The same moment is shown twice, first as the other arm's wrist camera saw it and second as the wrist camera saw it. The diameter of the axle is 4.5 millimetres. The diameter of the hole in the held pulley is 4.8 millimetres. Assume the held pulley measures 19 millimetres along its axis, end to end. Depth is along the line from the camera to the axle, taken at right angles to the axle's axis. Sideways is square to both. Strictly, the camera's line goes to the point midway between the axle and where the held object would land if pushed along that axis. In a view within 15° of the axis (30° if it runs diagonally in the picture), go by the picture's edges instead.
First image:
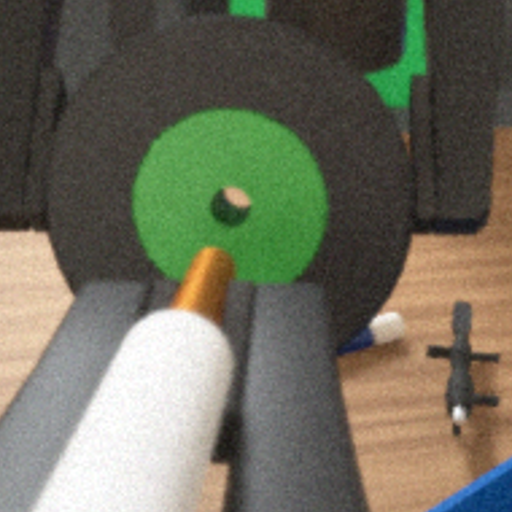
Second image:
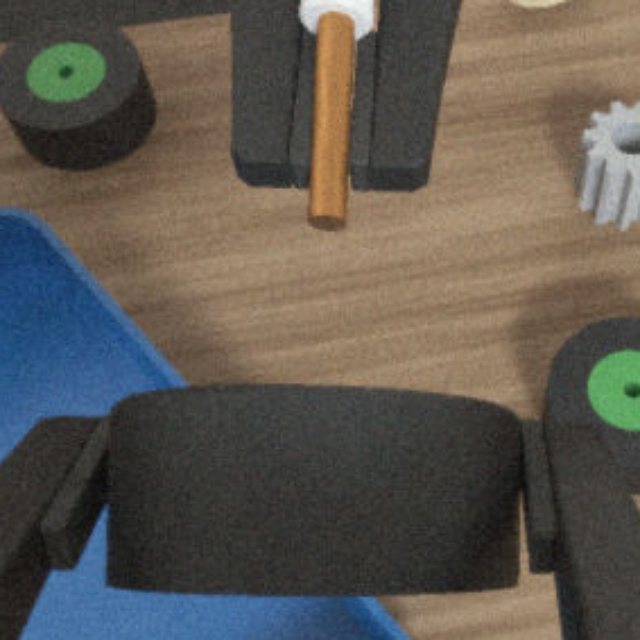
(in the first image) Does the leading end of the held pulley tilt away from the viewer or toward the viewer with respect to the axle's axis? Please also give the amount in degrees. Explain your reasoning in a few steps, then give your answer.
Leading end at (230,207)
10 mm back along its center line: (236,196)
If it were straight, that would be at (237,188)
The difference has a component of 7.8 px away from the viewer
At about 7.62 px/mm, that's 7.8 / 7.62 = 1.0 mm
Its rear end leans asin(1.0 / 10) = 6° that way, so its leading end points toward the viewer
Answer: Toward, 6 degrees
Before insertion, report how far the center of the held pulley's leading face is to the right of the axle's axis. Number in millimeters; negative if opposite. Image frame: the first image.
-0.8
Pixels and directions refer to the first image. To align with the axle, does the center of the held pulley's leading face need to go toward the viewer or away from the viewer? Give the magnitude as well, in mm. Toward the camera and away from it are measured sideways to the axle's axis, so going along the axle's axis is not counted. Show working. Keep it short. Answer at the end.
The first image: leading end at (230,207), axle at (213,269)
The second image: leading end at (322,412), axle at (327,223)
Let g be the gap along the axis, d the offset away from the first image's camera, and s the offset to the right in the first image
s ≈ -0.8 mm
In the first image it looks 7.6 mm out along the axis: 0.31 g - 0.95 d - 0.01 s = 7.6
In the second image it looks 20.5 mm out along the axis: 0.92 g + 0.34 d + 0.2 s = 20.5
Solving: g = 22.7 mm, d = -0.6 mm
Answer: Away, 0.6 mm
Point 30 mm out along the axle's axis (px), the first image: (240,200)
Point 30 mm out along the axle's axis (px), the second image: (315,478)
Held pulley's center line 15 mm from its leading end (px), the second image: (319,547)
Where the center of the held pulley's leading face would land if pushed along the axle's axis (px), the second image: (330,220)
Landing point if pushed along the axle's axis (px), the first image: (208,260)
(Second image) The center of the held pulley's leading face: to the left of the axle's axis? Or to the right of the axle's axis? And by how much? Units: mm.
Right, 0.4 mm
